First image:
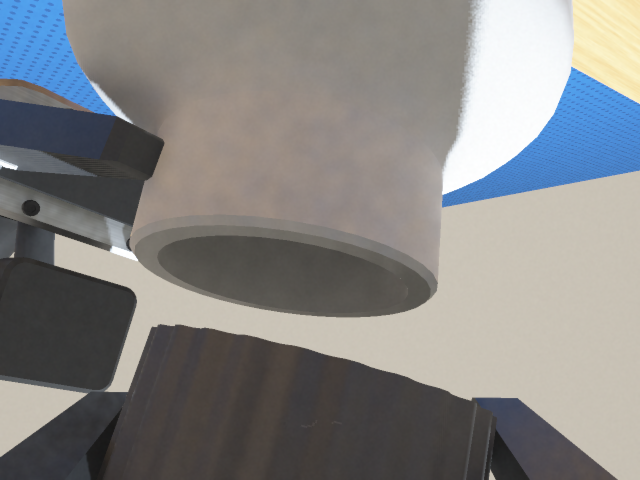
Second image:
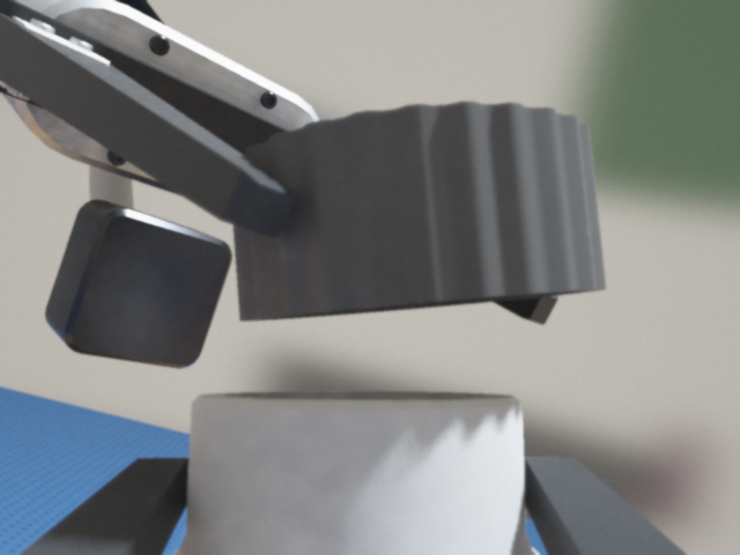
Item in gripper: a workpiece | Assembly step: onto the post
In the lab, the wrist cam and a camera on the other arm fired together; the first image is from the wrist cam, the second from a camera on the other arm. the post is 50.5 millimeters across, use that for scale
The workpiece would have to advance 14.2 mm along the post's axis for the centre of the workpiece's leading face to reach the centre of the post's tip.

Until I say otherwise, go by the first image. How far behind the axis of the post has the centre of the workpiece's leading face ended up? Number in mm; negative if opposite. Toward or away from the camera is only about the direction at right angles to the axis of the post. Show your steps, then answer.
The first image: leading end at (319, 377), post at (283, 281)
The second image: leading end at (419, 306), post at (357, 394)
Let g be the gap along the axis, d the offset away from the first image's camera, and s the offset to the right in the first image
s ≈ 8.2 mm
In the first image it looks 15.1 mm out along the axis: 0.96 g + 0.26 d - 0.01 s = 15.1
In the second image it looks 10.0 mm across the axis (right is positive): 0.65 d + 0.76 s = 10.0
Solving: g = 14.2 mm, d = 5.8 mm
=> +5.8
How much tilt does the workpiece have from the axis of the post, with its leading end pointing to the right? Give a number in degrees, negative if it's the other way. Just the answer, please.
+7
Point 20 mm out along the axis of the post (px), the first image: (264, 405)
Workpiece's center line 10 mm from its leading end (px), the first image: (304, 438)
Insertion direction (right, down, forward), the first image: [0.13, -0.93, 0.33]
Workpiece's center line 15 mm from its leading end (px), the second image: (410, 215)
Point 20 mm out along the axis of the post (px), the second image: (357, 269)
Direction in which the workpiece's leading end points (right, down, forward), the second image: [0.09, 0.99, -0.06]
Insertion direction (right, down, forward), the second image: [0.00, 0.99, -0.14]
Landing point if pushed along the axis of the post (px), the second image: (419, 394)
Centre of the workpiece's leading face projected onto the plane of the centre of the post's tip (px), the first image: (329, 296)
